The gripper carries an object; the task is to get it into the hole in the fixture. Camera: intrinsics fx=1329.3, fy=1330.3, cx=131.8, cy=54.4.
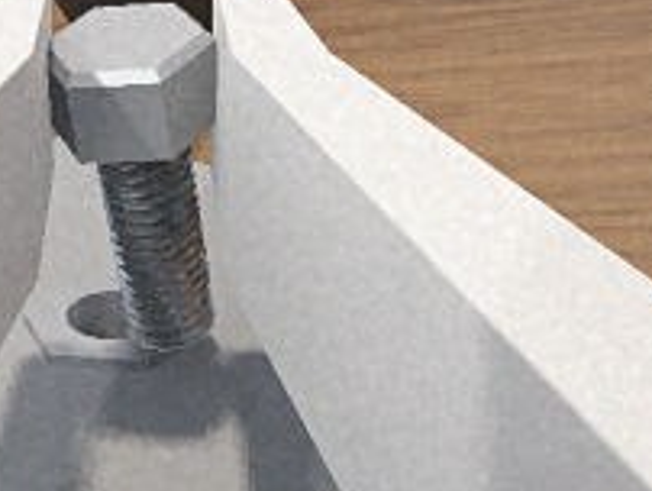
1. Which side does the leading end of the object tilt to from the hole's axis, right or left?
Right

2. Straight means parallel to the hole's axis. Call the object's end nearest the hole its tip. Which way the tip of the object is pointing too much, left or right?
It points too much to the right.

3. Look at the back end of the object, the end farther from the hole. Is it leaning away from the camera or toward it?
Toward it

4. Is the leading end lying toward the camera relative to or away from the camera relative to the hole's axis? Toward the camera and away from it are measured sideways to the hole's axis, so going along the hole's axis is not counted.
Toward

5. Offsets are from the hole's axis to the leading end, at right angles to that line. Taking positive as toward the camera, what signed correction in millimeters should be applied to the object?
-3.4 mm

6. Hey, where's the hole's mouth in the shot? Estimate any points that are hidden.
[113, 314]

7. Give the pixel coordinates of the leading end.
[171, 324]

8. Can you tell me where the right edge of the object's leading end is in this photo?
[215, 319]

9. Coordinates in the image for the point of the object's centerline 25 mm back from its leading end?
[129, 76]

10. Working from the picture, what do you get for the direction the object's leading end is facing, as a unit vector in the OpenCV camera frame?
[0.15, 0.88, 0.46]

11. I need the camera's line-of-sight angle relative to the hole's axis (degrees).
60°

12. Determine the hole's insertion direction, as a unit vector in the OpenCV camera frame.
[0.02, 0.95, 0.32]

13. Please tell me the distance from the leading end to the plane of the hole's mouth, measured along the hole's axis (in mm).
0.9 mm

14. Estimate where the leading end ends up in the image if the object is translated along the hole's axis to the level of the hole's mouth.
[172, 333]
